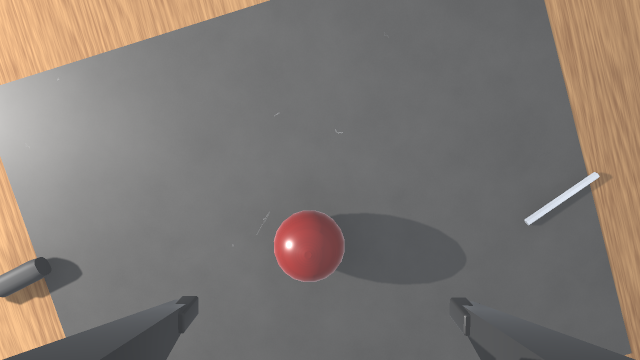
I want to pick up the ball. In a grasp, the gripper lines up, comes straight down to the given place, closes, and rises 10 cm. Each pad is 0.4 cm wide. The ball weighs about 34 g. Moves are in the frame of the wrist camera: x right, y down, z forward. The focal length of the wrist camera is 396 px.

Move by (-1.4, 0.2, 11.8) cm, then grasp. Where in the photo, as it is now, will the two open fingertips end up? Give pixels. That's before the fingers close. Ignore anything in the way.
(231, 253) and (370, 254)

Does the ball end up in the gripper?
Yes.

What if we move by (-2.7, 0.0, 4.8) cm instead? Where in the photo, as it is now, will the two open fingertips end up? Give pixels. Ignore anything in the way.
(174, 274) and (363, 275)

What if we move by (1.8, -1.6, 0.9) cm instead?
(251, 257) and (487, 259)

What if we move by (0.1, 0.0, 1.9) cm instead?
(214, 291) and (436, 292)
